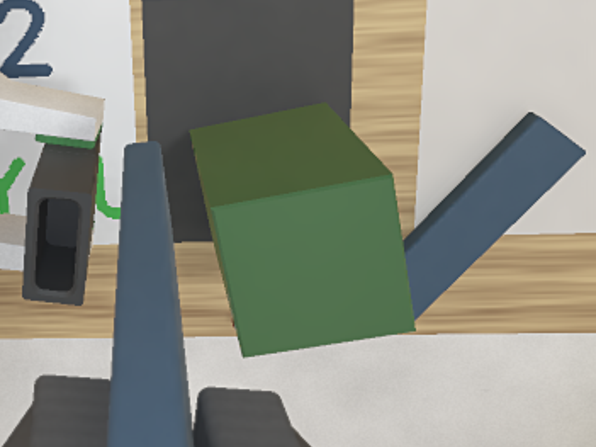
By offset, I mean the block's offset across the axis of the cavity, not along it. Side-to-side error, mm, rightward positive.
17.4 mm
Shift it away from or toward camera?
Away
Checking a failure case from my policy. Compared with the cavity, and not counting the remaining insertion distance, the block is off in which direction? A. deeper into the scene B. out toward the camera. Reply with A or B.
B
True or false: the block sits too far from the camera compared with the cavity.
False
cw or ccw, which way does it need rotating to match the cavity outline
cw
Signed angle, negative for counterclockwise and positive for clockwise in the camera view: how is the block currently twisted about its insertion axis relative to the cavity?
-13°
